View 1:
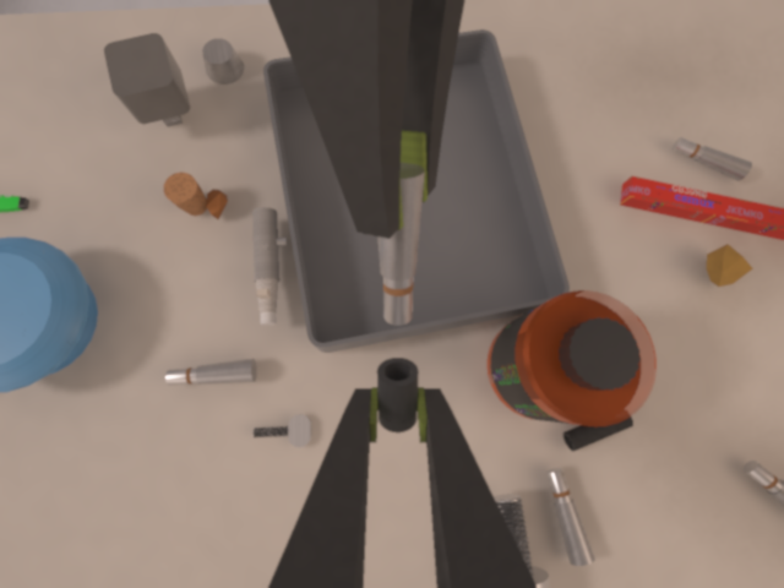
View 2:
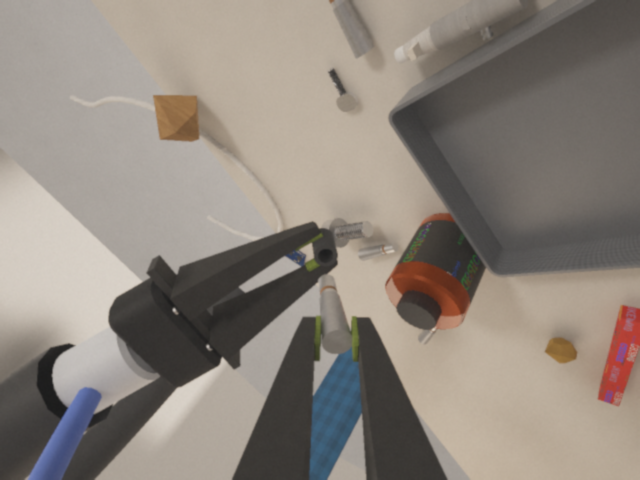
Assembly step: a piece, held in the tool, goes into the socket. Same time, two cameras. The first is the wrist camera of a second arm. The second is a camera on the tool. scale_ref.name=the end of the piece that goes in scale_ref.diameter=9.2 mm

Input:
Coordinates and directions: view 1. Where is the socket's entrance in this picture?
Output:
(397, 371)
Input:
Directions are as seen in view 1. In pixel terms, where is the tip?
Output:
(398, 317)
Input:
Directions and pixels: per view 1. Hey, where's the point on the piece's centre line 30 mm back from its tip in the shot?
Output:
(398, 232)
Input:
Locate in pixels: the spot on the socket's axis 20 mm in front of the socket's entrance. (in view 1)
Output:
(397, 326)
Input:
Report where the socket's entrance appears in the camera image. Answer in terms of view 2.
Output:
(325, 255)
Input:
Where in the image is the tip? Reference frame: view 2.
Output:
(326, 280)
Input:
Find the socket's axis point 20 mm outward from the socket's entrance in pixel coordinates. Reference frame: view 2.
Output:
(329, 273)
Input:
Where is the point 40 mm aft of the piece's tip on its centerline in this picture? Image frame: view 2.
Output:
(335, 329)
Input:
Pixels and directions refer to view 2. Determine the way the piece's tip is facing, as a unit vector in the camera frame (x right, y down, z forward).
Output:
[-0.08, -0.46, 0.88]
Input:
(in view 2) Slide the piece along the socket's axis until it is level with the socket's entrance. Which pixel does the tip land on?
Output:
(322, 257)
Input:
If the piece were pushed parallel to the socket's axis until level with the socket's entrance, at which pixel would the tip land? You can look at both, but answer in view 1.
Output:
(398, 375)
